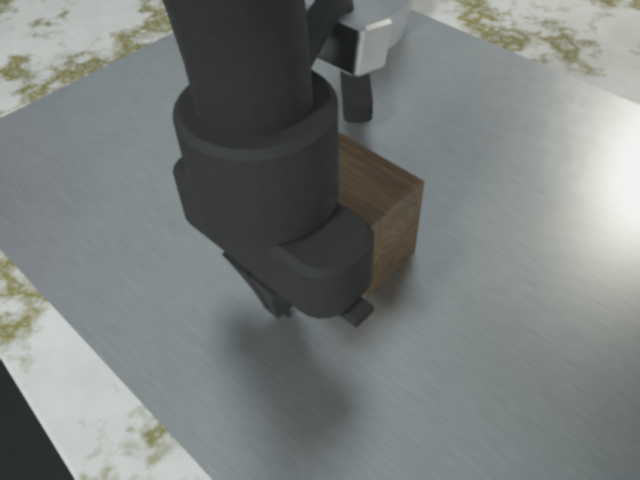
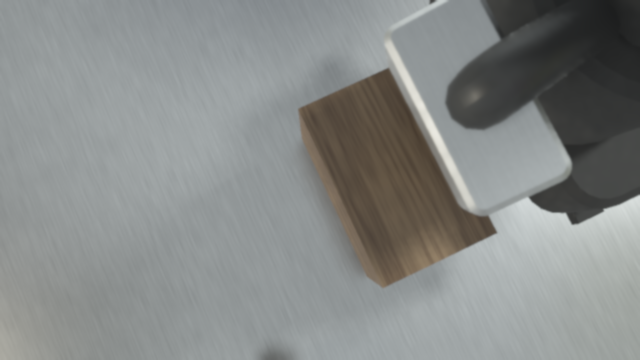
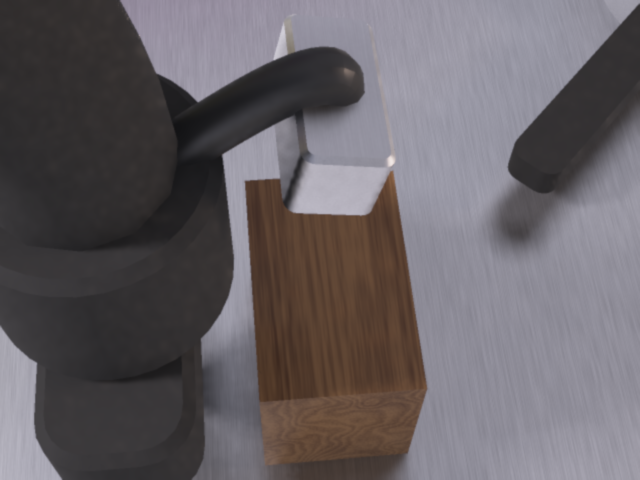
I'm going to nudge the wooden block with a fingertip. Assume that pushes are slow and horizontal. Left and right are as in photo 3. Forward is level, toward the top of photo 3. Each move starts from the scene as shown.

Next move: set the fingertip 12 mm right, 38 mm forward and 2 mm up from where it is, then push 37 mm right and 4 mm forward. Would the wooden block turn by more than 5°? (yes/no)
yes

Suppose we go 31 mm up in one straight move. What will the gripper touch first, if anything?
Nothing

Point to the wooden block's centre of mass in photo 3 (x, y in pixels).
(328, 320)

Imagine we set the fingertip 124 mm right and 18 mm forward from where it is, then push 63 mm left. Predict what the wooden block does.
It slides along with almost no turn.

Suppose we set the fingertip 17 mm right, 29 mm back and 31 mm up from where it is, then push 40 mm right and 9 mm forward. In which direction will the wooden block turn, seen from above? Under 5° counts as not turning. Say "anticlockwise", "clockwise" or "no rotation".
anticlockwise

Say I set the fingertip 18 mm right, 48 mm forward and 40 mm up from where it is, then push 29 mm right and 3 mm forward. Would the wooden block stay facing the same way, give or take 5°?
No

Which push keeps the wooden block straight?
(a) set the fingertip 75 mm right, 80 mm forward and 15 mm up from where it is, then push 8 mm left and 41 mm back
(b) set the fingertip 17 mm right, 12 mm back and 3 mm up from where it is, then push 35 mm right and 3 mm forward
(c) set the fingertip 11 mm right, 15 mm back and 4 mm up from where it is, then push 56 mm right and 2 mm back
(a)

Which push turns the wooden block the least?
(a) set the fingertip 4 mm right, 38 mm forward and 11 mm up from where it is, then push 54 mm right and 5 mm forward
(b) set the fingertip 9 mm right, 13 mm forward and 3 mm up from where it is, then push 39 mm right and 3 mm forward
(b)
